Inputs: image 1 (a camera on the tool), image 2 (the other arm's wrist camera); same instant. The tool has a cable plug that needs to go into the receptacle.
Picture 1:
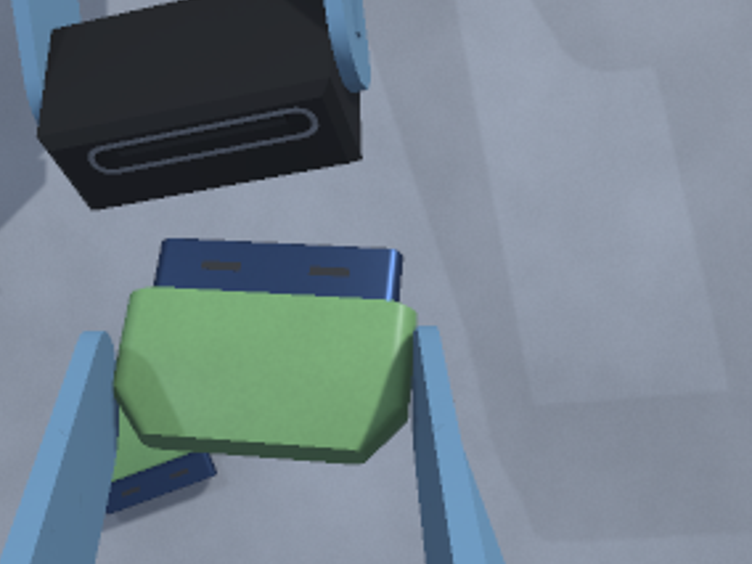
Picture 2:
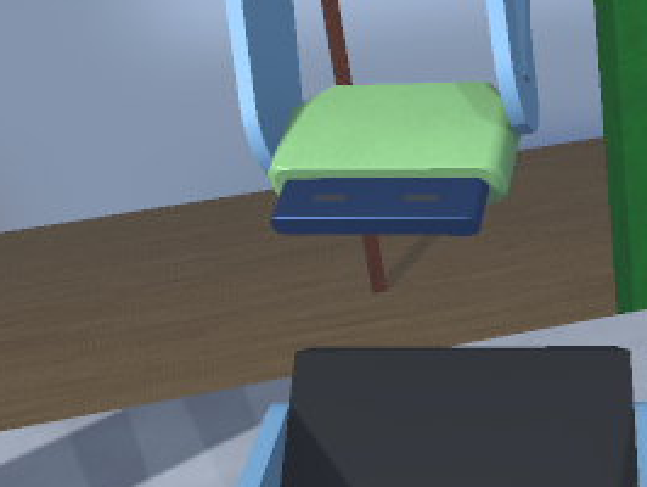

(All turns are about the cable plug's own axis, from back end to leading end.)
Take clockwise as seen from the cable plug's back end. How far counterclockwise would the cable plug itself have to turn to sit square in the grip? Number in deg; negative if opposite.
-6
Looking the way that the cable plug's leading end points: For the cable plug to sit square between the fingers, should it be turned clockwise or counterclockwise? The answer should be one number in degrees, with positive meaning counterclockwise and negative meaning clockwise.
-6
